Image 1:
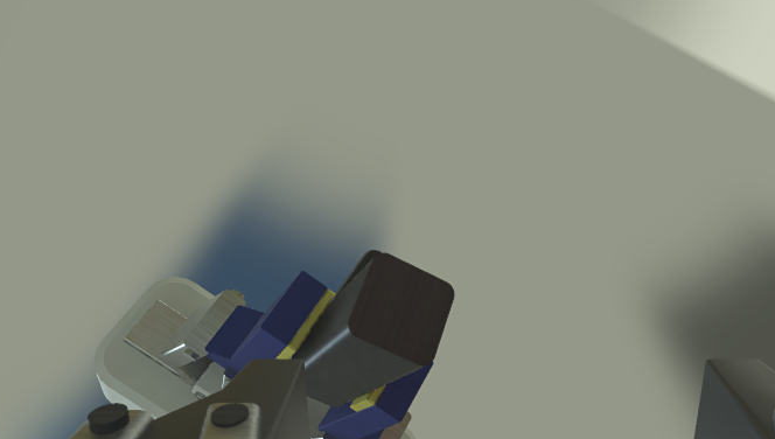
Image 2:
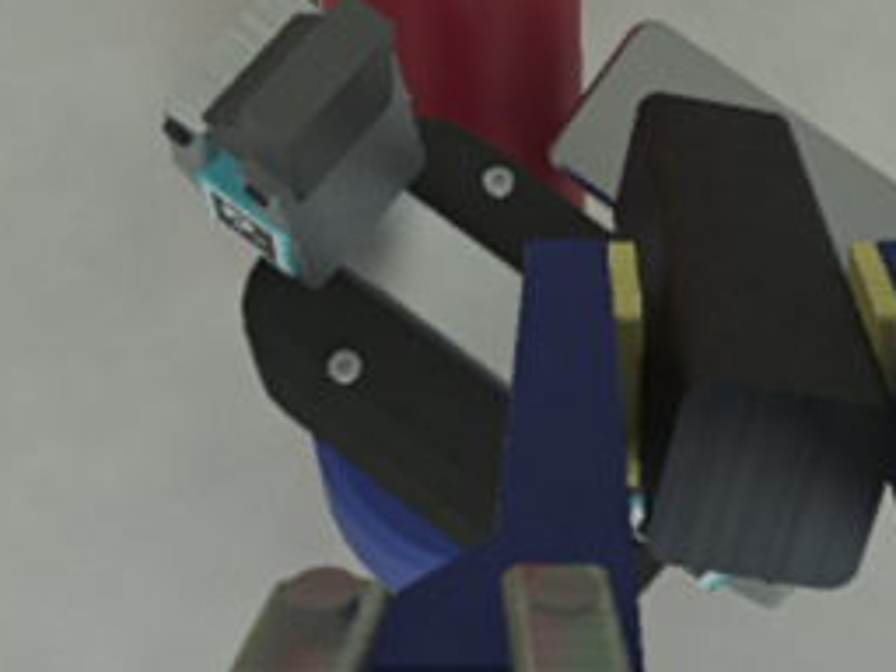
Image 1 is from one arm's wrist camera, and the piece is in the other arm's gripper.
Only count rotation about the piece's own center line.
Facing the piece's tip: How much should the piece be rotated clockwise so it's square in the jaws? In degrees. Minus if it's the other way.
11
